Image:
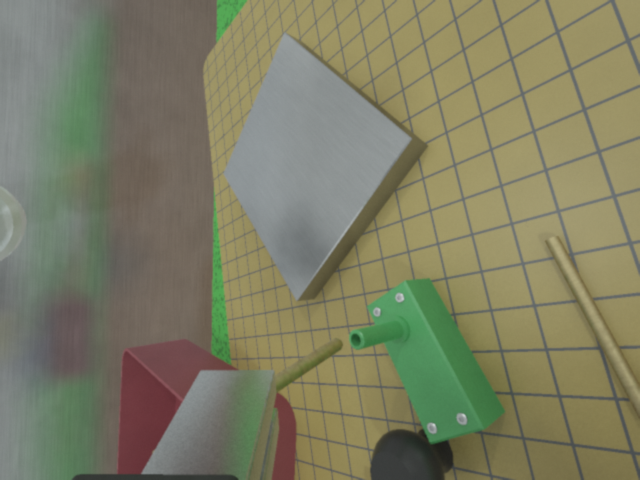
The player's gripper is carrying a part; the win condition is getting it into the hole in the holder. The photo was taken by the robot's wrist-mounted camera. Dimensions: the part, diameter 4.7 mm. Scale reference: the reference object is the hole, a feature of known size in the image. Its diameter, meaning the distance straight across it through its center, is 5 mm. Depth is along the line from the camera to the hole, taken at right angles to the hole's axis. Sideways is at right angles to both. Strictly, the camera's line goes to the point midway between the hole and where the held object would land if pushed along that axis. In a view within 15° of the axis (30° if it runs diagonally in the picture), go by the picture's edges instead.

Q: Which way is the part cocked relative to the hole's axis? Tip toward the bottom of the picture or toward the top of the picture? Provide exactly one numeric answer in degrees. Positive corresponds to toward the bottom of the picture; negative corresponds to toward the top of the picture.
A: -14.1
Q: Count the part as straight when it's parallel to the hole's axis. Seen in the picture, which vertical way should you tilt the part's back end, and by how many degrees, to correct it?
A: Up, 14.1°
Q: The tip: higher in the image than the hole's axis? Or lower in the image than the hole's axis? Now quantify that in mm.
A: higher, 0.6 mm
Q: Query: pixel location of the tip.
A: (340, 342)
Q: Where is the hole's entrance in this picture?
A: (355, 339)
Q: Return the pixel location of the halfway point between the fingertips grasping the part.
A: (240, 401)
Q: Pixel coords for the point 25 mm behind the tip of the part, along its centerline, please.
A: (288, 376)
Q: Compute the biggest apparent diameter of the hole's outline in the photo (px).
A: 14 px
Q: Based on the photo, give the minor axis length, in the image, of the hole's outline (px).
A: 10 px
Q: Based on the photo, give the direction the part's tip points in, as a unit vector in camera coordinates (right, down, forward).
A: [0.70, -0.23, 0.68]
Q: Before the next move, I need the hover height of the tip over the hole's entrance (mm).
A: 8.6 mm
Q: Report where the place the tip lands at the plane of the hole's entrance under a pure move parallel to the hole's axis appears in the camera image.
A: (356, 338)
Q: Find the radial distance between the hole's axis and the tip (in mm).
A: 0.7 mm
